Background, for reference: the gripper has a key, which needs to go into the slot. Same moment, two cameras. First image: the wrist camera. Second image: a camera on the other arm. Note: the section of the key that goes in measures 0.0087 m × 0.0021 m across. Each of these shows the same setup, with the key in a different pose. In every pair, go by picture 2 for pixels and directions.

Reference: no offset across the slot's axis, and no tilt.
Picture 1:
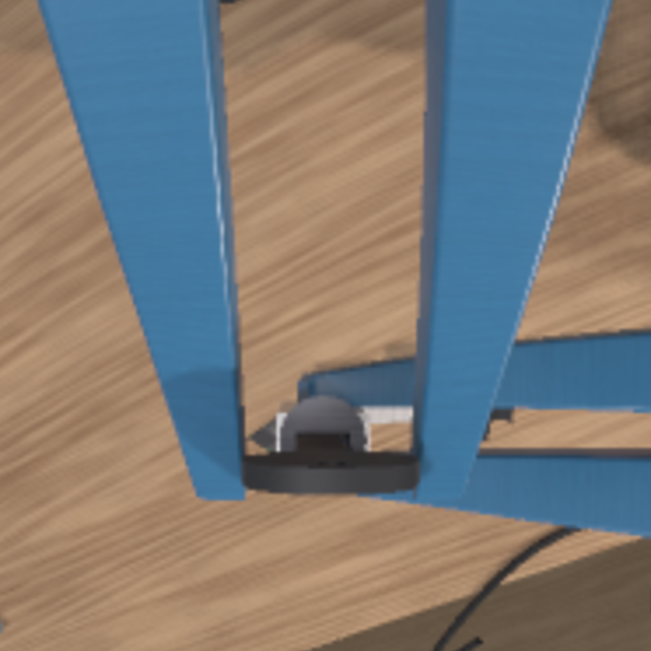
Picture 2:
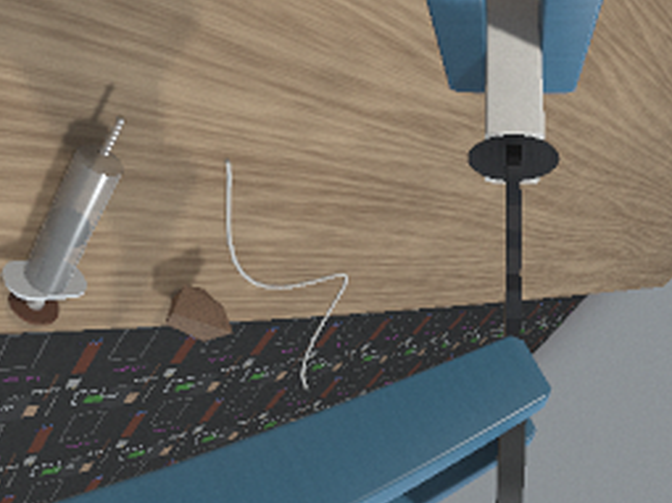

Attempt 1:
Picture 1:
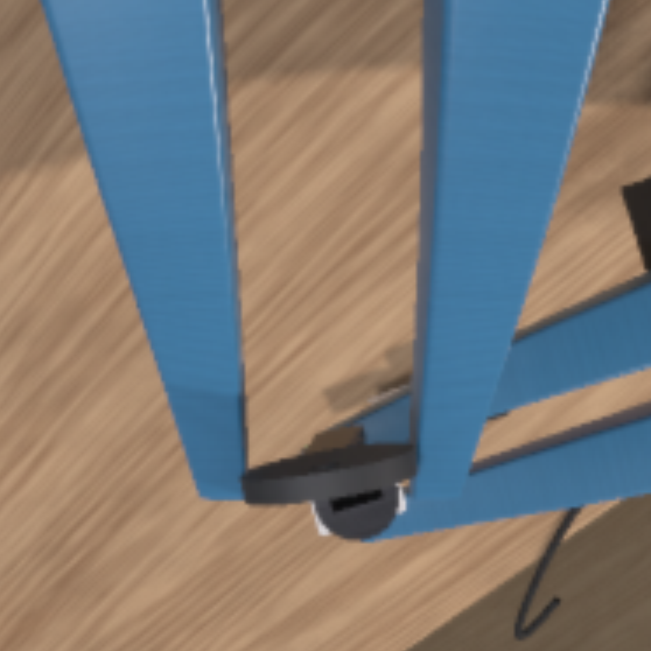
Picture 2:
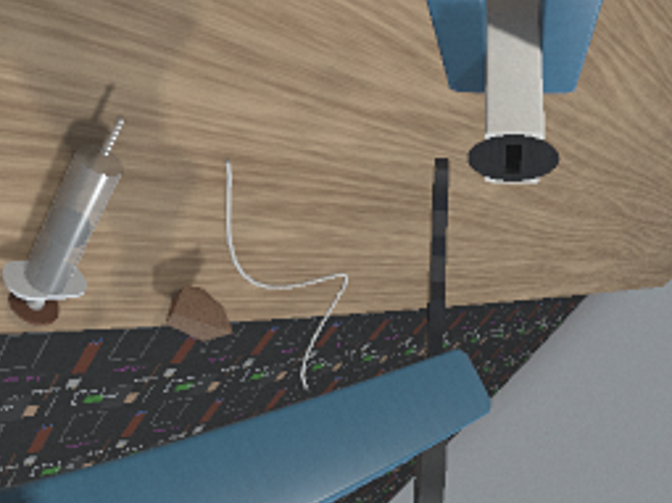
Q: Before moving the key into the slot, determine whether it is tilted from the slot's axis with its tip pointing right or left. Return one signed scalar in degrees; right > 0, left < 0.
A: 0
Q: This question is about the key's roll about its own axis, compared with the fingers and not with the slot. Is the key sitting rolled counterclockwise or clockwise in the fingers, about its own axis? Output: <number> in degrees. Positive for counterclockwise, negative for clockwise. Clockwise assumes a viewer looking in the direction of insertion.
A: +10
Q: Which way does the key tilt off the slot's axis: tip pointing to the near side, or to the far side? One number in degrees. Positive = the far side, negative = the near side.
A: -5
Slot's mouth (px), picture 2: [513, 159]

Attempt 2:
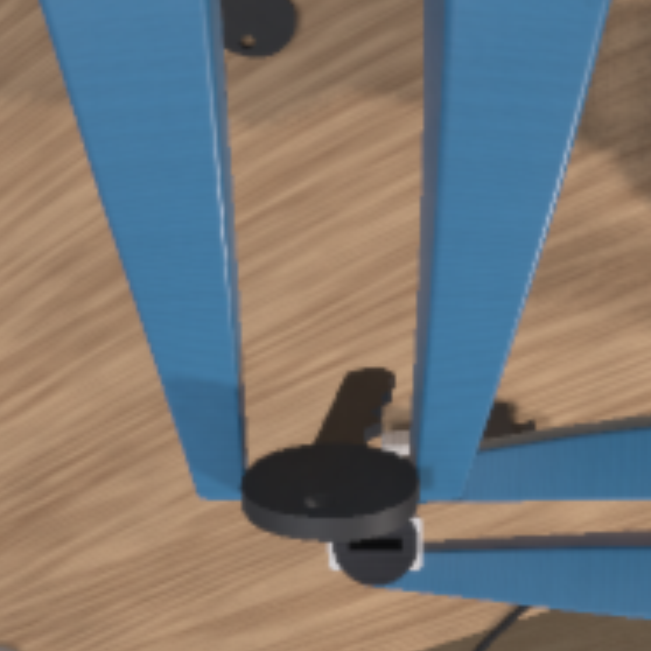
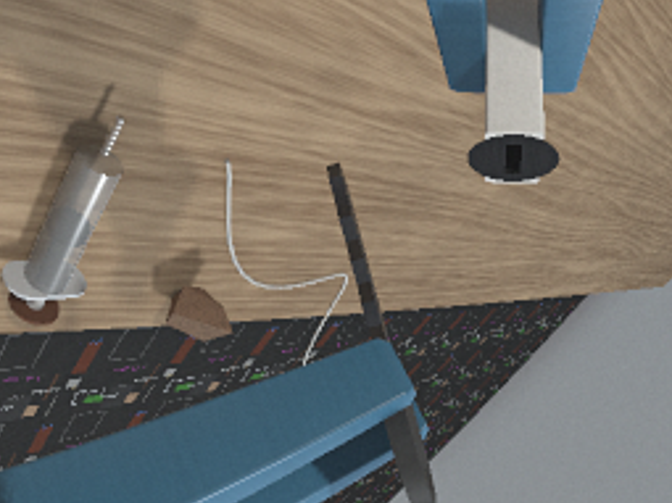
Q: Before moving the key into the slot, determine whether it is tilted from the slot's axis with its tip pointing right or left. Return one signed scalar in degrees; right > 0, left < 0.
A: -19
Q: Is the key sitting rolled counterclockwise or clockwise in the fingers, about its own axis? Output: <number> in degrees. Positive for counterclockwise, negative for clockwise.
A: +2
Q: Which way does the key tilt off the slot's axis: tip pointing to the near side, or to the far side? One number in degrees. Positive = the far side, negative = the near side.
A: -10
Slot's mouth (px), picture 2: [513, 159]
